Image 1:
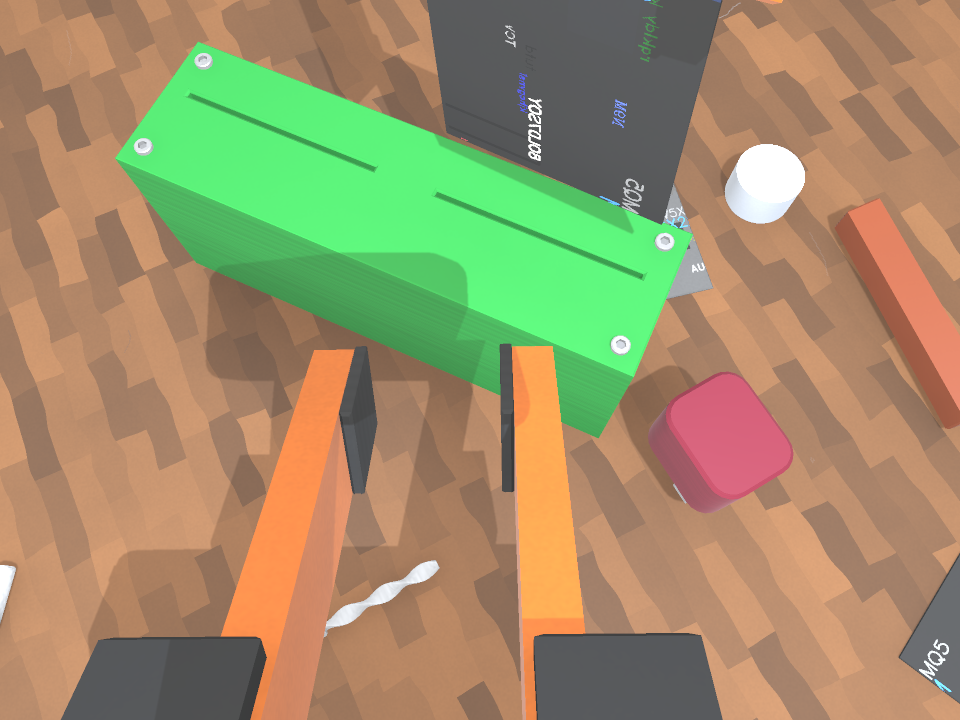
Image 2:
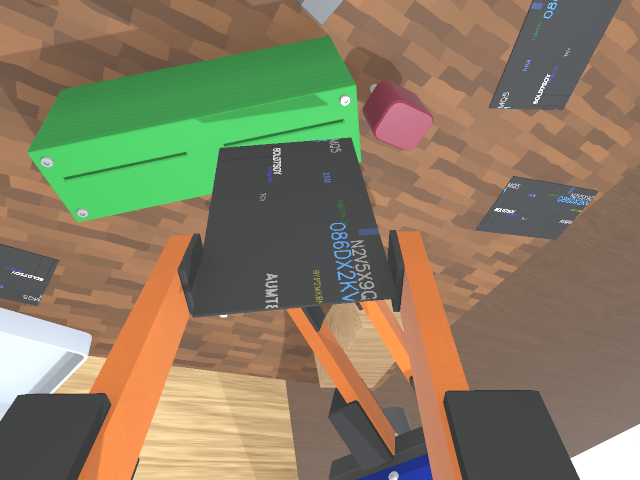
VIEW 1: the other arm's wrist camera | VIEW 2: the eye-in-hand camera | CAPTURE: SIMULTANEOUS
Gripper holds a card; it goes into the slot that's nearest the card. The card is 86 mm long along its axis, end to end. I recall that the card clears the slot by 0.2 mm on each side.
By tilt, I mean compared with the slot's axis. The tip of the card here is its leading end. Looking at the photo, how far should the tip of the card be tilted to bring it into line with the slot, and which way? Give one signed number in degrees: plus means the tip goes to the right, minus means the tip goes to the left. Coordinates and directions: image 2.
-5°

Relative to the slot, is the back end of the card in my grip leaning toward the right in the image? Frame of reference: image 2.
No

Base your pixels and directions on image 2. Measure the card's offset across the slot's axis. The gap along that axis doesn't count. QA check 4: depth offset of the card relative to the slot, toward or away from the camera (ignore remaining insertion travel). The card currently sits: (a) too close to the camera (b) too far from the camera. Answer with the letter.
a

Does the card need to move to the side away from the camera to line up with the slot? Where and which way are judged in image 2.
Yes

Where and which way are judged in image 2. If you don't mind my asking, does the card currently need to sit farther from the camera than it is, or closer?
farther

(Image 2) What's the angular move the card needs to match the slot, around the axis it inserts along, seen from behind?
5 degrees counterclockwise

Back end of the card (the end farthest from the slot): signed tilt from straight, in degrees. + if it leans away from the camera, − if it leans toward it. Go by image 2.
-3°

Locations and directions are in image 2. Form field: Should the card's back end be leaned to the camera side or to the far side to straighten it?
The back end should be leaned 3° to the far side.
